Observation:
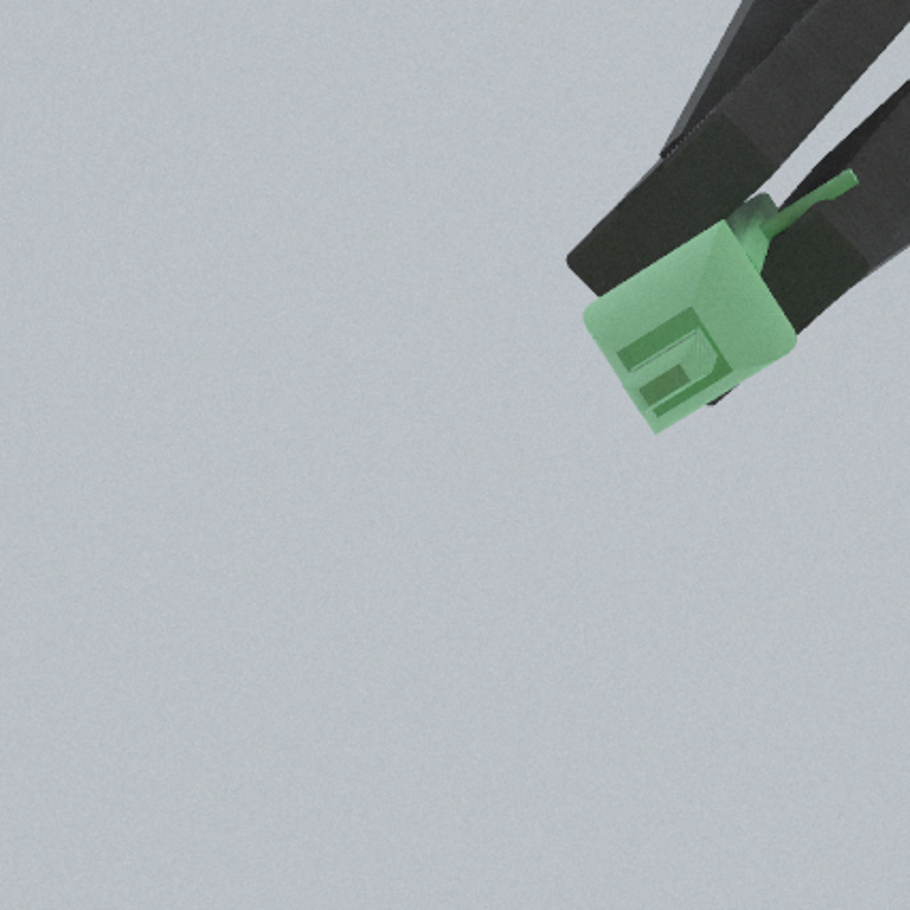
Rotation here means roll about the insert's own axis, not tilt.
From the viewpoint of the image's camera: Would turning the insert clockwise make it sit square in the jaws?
No

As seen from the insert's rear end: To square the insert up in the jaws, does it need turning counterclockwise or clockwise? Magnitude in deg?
12° clockwise

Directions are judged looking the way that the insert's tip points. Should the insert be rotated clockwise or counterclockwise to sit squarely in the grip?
Clockwise
